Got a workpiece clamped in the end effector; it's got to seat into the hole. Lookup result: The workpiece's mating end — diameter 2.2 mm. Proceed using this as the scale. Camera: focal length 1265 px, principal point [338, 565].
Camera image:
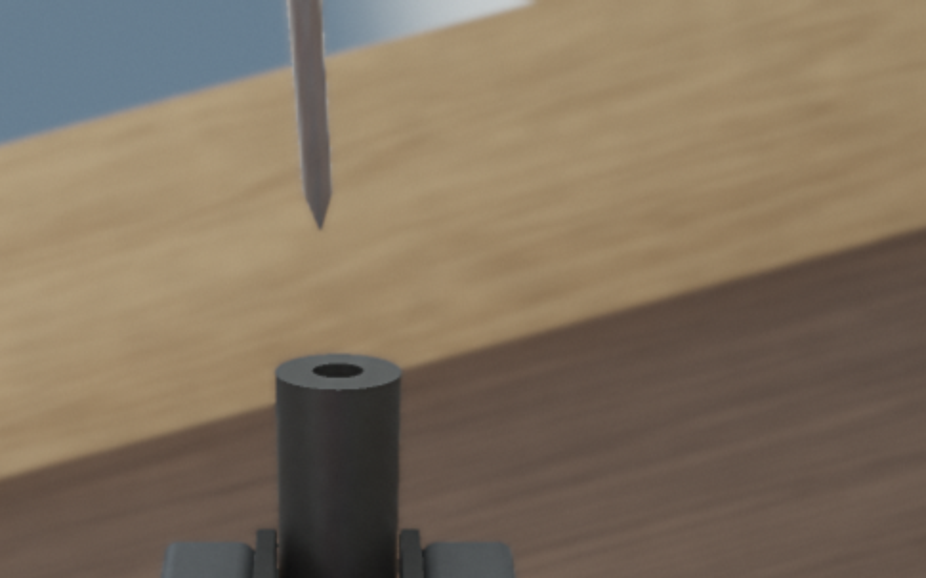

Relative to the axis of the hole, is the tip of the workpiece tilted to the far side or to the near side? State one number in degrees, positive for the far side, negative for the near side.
28

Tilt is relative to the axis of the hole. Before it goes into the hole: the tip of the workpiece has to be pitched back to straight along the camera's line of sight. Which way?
Toward the lens

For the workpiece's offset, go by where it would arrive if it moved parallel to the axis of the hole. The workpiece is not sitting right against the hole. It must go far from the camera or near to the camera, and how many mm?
Far from the camera, by 1.0 mm.

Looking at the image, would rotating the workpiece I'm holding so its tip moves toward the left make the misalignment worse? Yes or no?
No

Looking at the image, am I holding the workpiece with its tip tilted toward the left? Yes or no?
No

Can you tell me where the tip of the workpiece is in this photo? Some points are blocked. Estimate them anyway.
[320, 229]

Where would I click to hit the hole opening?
[338, 370]

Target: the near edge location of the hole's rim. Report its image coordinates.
[338, 378]

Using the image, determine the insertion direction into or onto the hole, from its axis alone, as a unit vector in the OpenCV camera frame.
[0.00, 0.90, 0.43]

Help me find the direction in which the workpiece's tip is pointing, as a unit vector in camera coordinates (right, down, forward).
[0.05, 0.59, 0.80]

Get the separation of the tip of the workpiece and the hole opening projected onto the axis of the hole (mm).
10.7 mm

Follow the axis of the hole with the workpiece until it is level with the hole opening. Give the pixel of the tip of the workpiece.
[321, 374]
